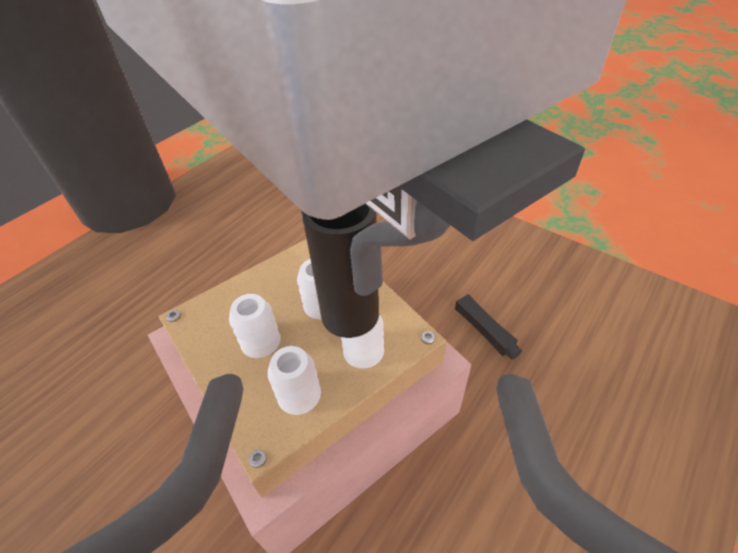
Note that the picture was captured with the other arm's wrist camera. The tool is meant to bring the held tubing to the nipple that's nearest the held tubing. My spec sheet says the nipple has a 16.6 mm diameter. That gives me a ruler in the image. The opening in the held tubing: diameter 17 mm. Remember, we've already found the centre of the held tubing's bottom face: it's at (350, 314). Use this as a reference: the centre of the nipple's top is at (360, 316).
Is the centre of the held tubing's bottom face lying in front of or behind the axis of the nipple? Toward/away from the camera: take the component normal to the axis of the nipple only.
In front
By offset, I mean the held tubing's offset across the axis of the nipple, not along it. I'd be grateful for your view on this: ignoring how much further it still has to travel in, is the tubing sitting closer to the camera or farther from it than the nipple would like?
closer
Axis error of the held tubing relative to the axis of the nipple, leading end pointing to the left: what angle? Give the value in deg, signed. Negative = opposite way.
0
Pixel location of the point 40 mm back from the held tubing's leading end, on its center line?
(341, 230)
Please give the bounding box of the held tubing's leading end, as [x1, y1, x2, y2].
[321, 292, 379, 338]
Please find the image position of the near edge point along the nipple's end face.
(362, 331)
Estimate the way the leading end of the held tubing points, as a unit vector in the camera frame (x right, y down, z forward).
[0.03, 0.68, 0.73]
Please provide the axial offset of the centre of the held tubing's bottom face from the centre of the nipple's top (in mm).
5 mm
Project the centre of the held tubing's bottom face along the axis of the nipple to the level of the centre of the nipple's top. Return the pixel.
(351, 323)
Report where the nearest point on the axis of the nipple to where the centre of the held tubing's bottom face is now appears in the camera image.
(360, 307)
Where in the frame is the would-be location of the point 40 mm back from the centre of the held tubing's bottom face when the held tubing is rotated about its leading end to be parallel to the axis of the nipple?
(341, 231)
